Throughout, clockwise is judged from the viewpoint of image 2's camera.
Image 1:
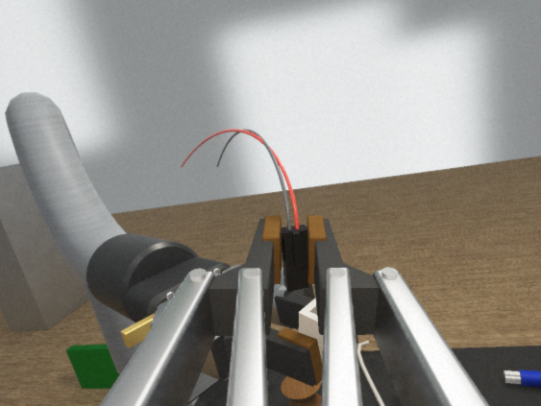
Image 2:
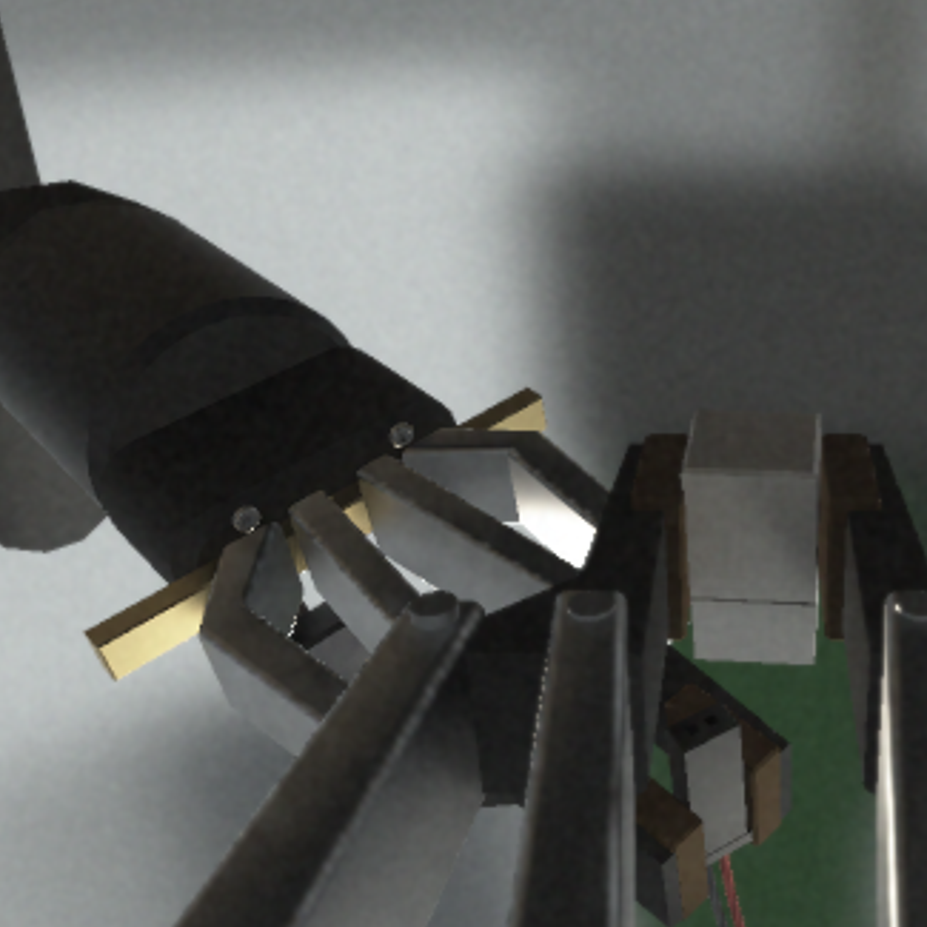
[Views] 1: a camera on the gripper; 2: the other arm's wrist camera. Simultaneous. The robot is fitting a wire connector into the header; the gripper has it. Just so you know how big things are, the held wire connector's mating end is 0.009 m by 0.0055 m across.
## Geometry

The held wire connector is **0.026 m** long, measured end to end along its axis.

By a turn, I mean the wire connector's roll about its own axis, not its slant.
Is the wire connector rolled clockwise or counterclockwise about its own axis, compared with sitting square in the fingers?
Clockwise
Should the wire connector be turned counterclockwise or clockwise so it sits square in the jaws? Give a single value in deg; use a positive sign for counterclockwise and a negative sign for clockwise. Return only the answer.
15
